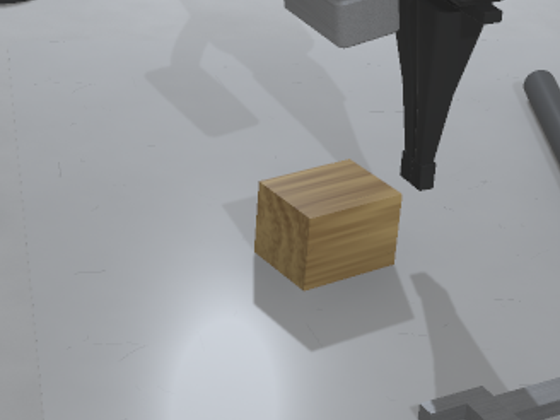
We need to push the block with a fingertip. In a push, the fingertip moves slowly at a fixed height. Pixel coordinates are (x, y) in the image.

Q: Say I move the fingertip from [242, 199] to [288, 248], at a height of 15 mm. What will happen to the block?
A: It slides, and turns counterclockwise by about 45° (seen from above).
